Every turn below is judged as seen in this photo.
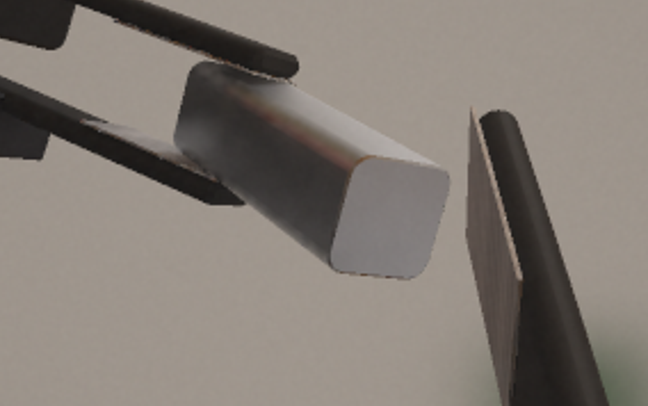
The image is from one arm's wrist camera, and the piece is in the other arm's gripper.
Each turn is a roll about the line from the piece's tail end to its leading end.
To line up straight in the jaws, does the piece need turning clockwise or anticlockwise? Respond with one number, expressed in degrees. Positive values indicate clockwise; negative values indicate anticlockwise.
7

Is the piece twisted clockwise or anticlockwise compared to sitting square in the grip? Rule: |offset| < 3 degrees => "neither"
Anticlockwise

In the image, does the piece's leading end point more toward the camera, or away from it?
Toward
